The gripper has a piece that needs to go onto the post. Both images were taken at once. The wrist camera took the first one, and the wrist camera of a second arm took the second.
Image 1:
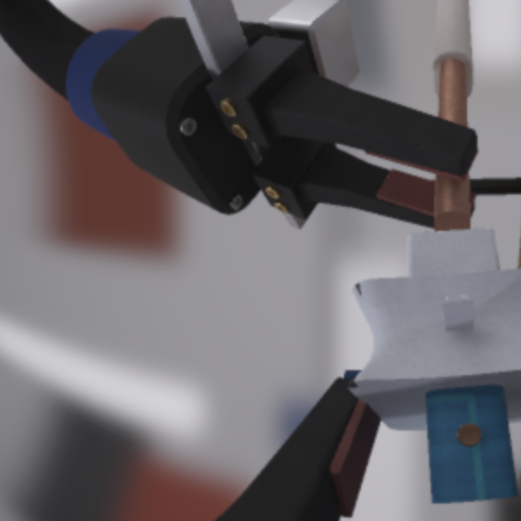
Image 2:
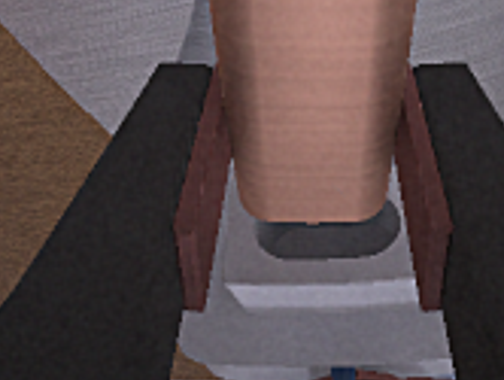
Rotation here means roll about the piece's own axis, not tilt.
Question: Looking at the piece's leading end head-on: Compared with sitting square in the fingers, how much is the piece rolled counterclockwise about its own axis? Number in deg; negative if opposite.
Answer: -1
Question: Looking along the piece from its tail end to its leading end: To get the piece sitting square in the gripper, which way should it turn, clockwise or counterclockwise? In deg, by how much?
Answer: clockwise, 1°
